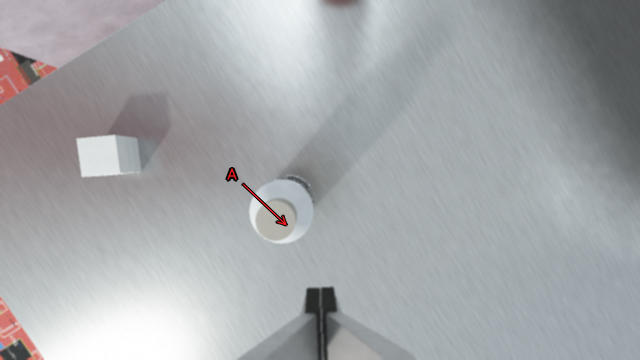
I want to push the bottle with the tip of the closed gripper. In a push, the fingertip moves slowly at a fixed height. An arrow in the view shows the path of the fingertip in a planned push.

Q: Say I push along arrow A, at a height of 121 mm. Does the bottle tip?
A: Yes.
